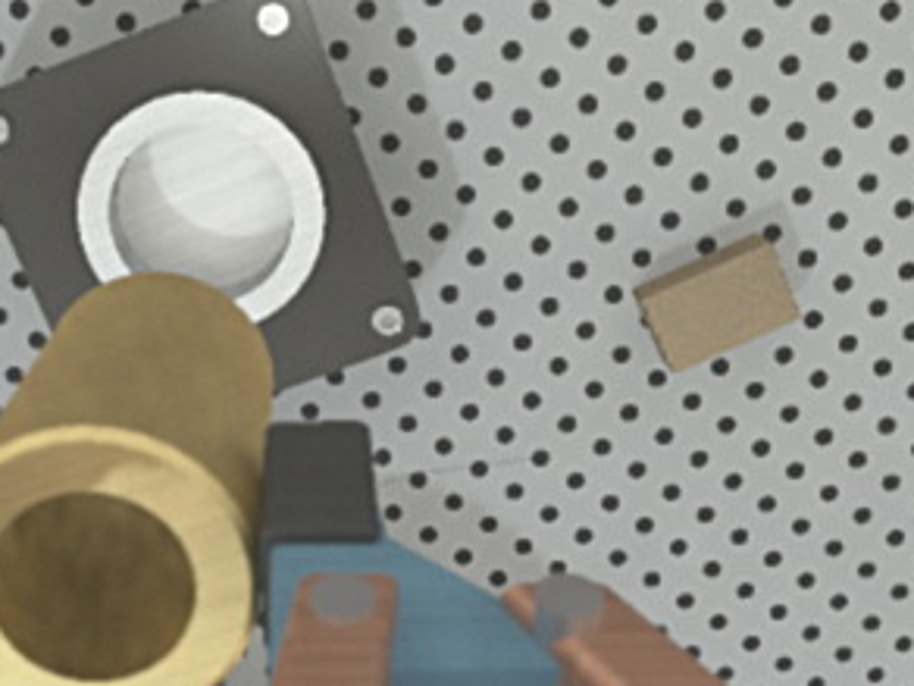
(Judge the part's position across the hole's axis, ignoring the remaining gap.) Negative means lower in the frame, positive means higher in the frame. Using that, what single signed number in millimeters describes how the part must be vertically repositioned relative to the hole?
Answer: +6.1 mm

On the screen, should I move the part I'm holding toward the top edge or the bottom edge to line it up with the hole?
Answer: top
